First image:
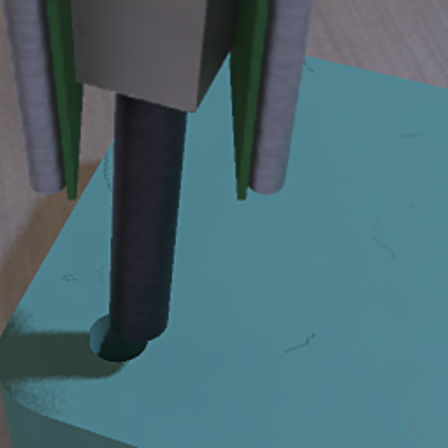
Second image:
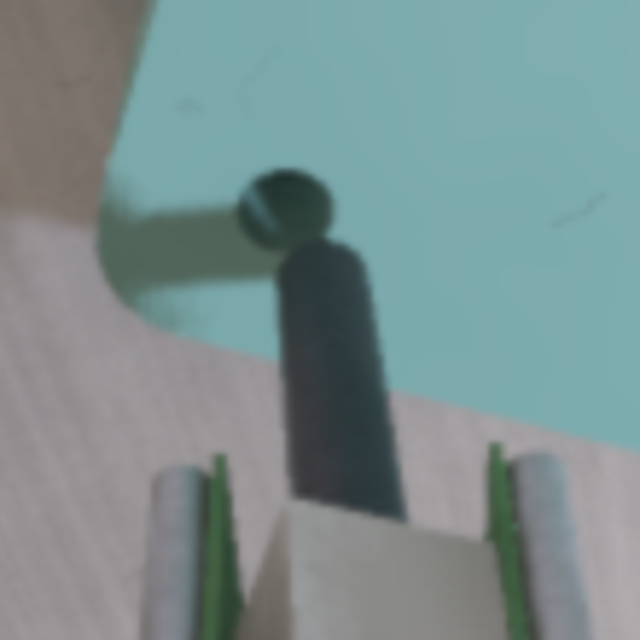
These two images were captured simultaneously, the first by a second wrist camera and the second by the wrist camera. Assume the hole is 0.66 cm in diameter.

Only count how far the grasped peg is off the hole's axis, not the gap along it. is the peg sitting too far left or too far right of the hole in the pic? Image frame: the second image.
too far right
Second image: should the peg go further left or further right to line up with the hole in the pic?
further left
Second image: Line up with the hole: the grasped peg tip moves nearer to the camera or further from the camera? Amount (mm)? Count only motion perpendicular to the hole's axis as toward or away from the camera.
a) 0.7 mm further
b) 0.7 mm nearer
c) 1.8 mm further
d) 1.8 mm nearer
d
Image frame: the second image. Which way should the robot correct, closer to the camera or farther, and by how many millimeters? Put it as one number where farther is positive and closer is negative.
-1.8 mm
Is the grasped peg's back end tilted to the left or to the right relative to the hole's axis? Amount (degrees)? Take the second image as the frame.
Right, 2°
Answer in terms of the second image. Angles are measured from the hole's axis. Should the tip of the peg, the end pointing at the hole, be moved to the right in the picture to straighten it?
Yes
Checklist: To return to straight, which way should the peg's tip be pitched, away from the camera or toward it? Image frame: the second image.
The tip should be pitched 4° toward the camera.
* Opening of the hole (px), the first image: [118, 337]
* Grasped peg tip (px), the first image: [138, 318]
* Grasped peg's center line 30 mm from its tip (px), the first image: [153, 73]
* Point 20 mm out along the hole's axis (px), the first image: [114, 209]
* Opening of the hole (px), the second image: [286, 211]
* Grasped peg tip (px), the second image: [322, 281]
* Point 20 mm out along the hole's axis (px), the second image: [285, 393]
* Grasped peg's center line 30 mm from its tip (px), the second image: [356, 584]
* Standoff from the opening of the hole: 5.8 mm
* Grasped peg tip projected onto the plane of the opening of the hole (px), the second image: [320, 234]
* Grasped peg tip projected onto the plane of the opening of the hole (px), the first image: [138, 351]
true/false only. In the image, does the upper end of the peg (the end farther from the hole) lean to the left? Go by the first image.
false
